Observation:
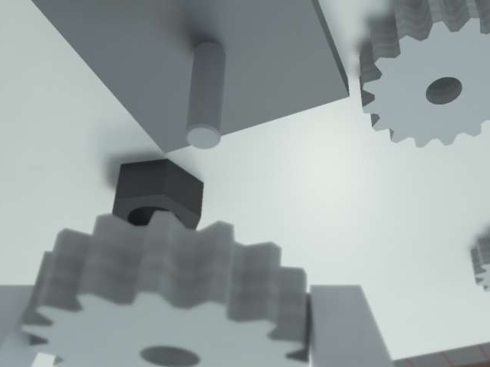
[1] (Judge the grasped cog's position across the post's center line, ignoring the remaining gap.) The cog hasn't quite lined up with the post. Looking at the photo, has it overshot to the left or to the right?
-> It has overshot to the left.

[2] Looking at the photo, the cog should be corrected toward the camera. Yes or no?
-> No

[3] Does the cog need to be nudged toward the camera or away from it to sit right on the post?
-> Away from it

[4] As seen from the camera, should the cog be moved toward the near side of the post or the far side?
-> far

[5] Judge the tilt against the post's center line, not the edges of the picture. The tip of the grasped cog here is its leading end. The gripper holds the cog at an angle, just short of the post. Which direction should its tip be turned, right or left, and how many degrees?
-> Left, 2.7 degrees

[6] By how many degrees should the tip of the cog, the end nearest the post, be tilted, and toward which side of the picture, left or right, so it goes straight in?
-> 2.7° to the left

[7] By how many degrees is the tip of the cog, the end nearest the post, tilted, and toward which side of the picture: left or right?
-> 2.7° to the right
